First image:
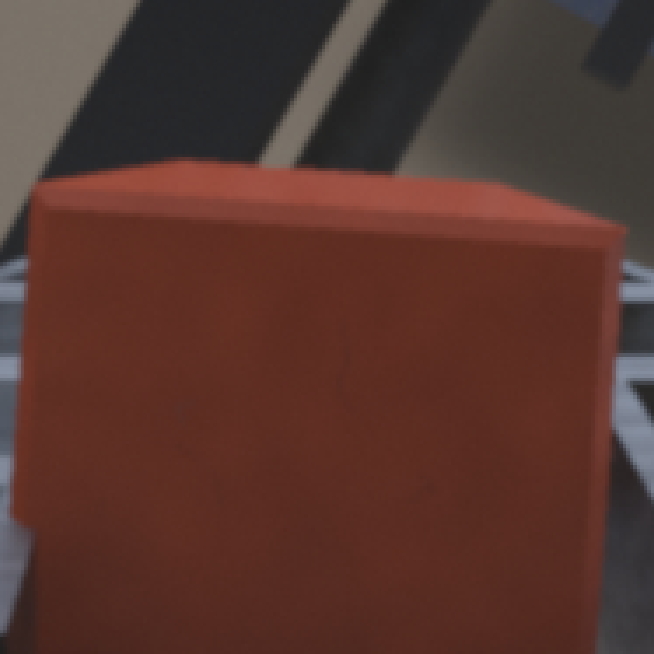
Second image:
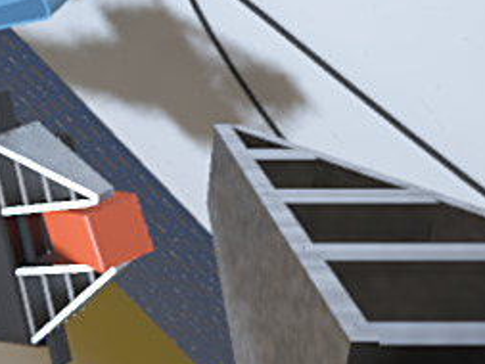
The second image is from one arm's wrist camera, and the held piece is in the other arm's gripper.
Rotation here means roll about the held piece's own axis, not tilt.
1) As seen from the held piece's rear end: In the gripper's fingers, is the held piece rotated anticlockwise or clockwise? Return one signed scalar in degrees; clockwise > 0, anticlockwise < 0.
4
